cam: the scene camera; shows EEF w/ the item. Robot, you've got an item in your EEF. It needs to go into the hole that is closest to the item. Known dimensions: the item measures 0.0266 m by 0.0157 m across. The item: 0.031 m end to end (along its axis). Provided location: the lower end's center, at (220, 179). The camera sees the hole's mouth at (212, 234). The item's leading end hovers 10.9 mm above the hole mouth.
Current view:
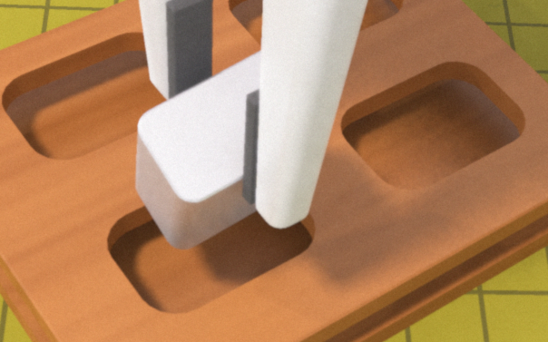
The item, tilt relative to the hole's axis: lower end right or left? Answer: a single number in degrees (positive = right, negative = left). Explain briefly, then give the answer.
Lower end at (220, 179)
30 mm back along its center line: (235, 122)
If it were straight, that would be at (222, 56)
The difference has a component of 13.8 px right
At about 6.69 px/mm, that's 13.8 / 6.69 = 2.1 mm
Its top leans asin(2.1 / 30) = 4° that way, so its lower end points left
=> -4
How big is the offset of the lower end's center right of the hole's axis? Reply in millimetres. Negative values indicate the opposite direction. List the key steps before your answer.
Lower end at (220, 179), hole at (212, 234)
Gap along the axis ≈ 10.9 mm
Pushed straight in, it lands at (219, 218)
Its miss has a component of 6.6 px right
Scale that way ≈ 5.7 px/mm
Offset = 6.6 / 5.7 = 1.2 mm
=> 1.2
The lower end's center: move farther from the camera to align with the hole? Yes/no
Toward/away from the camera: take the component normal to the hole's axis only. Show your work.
Lower end at (220, 179), hole at (212, 234)
Gap along the axis ≈ 10.9 mm
Pushed straight in, it lands at (219, 218)
Its miss has a component of 16.4 px farther from the camera
Scale that way ≈ 4.54 px/mm
Offset = 16.4 / 4.54 = 3.6 mm
=> No
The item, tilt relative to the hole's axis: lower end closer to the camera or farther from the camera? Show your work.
Lower end at (220, 179)
30 mm back along its center line: (235, 122)
If it were straight, that would be at (222, 56)
The difference has a component of 55.6 px closer to the camera
At about 4.9 px/mm, that's 55.6 / 4.9 = 11.3 mm
Its top leans asin(11.3 / 30) = 22° that way, so its lower end points farther from the camera
=> Farther
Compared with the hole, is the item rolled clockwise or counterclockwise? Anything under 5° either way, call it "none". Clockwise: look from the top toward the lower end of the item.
none
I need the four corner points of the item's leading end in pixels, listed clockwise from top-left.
(128, 178), (261, 105), (309, 180), (176, 257)
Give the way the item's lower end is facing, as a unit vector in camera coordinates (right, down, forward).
[-0.18, 0.26, 0.95]
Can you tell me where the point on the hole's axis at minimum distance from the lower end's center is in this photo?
(213, 196)
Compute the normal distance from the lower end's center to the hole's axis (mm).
3.8
